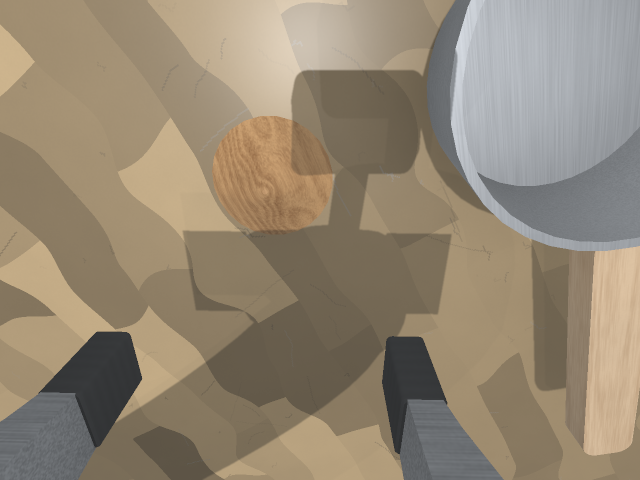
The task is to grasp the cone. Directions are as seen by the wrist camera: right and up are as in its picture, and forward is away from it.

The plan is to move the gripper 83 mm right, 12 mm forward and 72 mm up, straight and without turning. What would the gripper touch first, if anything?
Nothing
